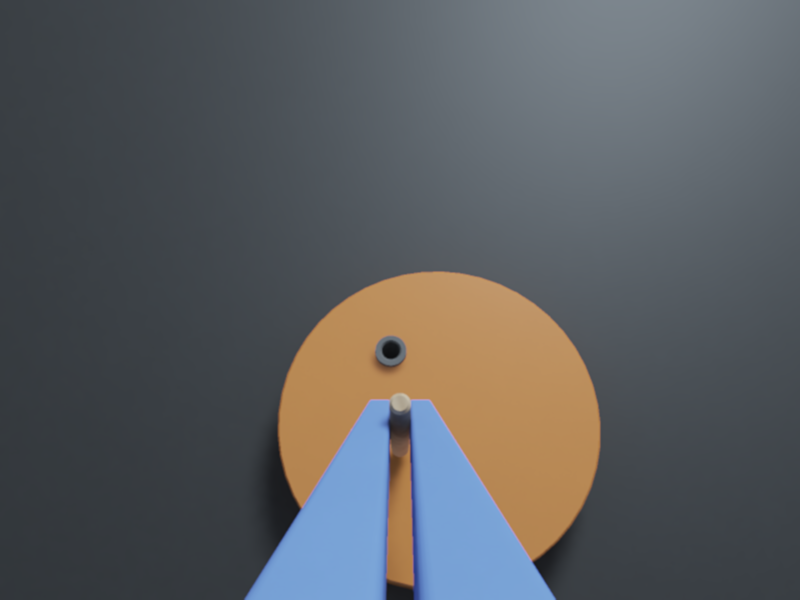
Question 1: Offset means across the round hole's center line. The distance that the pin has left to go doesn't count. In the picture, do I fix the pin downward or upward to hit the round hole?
Fix it upward in the picture.
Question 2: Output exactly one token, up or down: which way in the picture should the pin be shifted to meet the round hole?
up
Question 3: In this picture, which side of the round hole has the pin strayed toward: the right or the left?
It has strayed toward the right.
